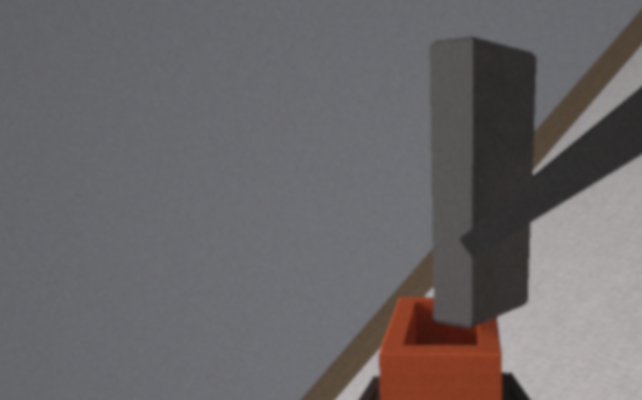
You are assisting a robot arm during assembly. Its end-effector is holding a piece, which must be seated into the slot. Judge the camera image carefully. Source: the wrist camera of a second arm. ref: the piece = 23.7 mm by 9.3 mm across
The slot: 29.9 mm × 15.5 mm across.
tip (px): x=483, y=314
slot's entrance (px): x=444, y=321
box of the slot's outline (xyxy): [402, 301, 479, 345]
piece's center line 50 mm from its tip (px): x=486, y=61
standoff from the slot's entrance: 2.5 mm
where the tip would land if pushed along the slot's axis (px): x=483, y=325

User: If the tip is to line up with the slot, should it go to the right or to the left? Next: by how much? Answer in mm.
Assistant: left, 8.7 mm

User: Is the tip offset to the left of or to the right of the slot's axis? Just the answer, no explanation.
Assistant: right

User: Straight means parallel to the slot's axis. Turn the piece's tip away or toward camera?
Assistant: away

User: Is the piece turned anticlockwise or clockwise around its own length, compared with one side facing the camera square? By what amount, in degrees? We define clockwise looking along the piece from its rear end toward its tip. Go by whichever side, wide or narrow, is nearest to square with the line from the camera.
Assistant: clockwise, 32 deg

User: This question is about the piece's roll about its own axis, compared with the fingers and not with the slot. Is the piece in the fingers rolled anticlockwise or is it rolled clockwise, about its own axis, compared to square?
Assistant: clockwise

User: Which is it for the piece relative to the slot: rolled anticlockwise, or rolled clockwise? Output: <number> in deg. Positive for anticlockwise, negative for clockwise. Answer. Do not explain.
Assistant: -33

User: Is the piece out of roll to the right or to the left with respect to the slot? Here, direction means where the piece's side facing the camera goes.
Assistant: left

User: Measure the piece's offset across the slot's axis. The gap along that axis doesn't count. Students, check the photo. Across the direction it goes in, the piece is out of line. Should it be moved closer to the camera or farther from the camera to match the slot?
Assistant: Farther

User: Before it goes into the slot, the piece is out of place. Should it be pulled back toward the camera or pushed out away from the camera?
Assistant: Pushed out
